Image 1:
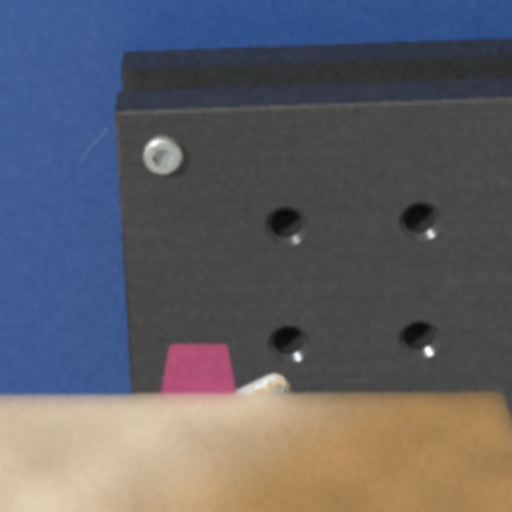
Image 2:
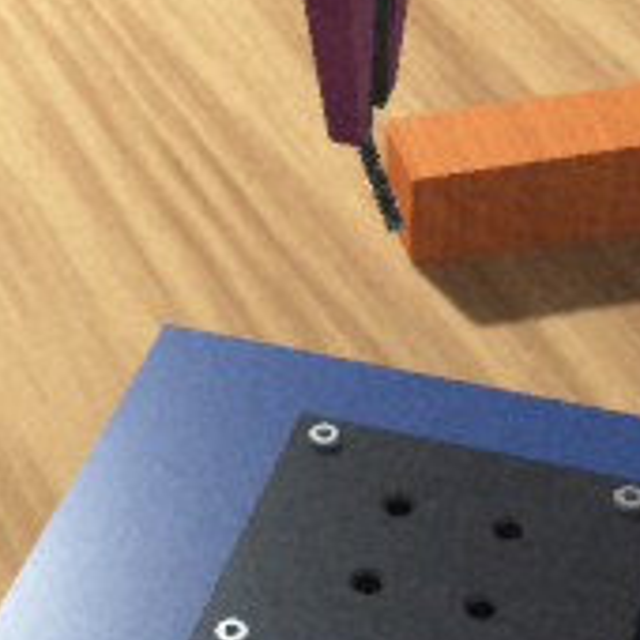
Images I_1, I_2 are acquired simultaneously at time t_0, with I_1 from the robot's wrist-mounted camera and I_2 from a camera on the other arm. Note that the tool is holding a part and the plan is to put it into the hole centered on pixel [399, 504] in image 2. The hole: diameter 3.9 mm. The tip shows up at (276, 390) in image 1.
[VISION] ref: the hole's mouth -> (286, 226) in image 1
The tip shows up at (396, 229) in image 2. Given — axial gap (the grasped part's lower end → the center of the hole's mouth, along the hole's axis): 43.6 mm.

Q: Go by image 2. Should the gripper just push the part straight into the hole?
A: No. Swing the part's back end 22° right and 28° towards the camera, pivoting on its tip. Move the part 1.4 mm right and 7.7 mm towards the camera. Then push it straight in.
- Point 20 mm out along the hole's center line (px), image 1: (297, 315)
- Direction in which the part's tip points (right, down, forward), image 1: [0.47, 0.07, 0.88]
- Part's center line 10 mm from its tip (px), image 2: (371, 159)
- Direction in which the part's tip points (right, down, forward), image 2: [0.36, 0.91, 0.19]
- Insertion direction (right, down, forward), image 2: [0.04, 0.75, 0.66]
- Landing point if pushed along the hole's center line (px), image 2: (390, 468)
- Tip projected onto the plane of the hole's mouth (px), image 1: (257, 174)
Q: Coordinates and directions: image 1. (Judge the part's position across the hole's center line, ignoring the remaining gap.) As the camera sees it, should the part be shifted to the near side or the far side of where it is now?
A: the far side
